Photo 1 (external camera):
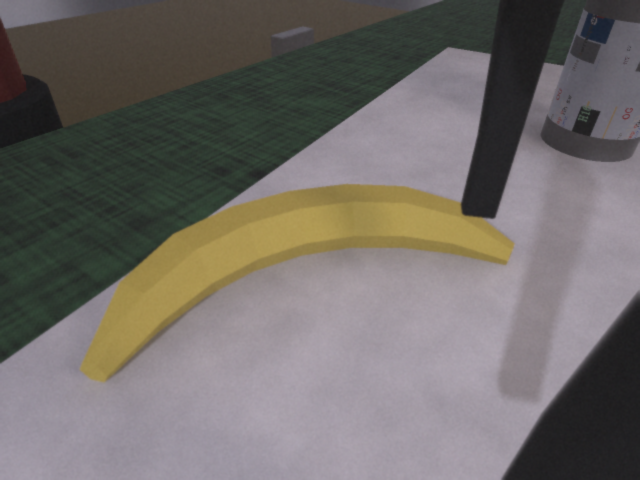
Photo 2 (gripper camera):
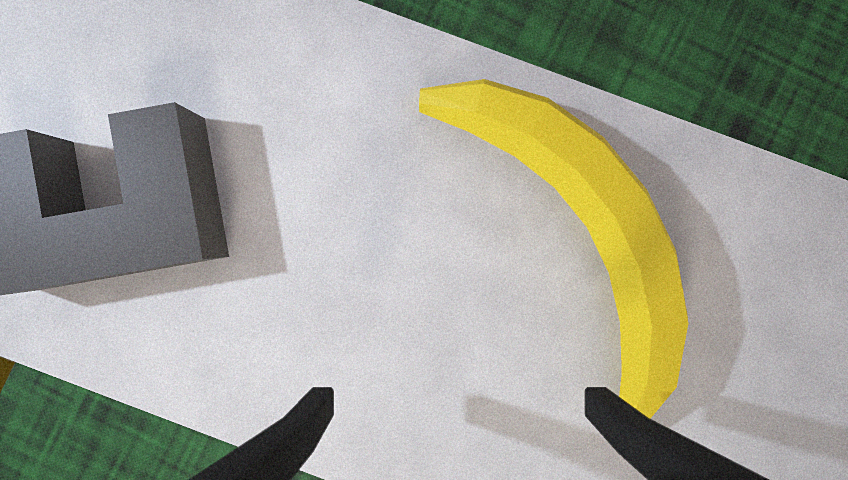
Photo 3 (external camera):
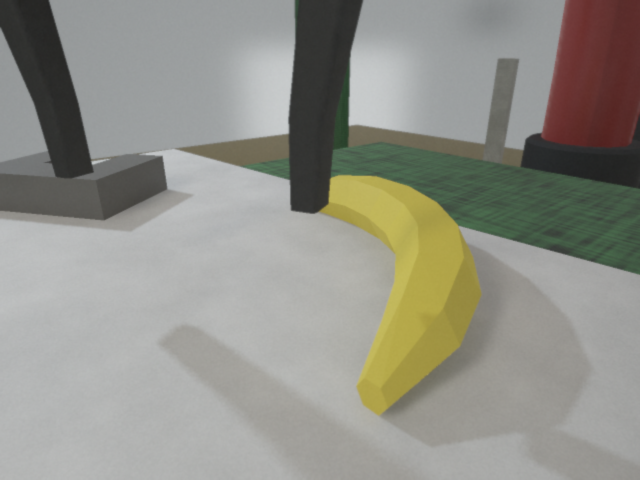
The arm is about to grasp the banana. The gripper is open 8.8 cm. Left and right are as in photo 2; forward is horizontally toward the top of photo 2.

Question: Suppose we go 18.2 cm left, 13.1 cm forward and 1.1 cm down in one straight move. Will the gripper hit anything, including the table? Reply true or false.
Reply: false
